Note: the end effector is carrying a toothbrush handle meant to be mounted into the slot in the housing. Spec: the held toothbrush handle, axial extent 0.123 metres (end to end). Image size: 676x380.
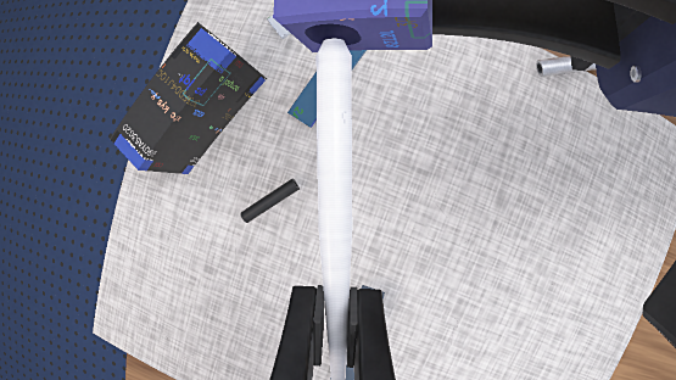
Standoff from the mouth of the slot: 0.5 mm
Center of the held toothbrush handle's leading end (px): (333, 42)
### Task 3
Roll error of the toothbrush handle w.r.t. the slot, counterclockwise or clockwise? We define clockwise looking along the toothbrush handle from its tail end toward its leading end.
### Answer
Clockwise
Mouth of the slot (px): (333, 35)
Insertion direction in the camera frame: [0.03, -0.98, -0.22]
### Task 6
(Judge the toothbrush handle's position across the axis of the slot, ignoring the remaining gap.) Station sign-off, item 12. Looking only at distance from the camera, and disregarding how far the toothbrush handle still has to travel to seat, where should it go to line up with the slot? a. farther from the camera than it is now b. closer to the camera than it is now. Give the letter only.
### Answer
b
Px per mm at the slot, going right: 4.1
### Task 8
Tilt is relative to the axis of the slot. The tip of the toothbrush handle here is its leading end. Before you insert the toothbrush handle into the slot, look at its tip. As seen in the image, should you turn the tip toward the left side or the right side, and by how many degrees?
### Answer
The right side, 2.4 degrees
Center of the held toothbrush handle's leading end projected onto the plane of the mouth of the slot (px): (333, 40)
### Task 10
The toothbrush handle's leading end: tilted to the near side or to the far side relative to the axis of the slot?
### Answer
Near side
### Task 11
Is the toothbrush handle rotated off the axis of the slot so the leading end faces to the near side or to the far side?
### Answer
Near side
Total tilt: 4.6 deg
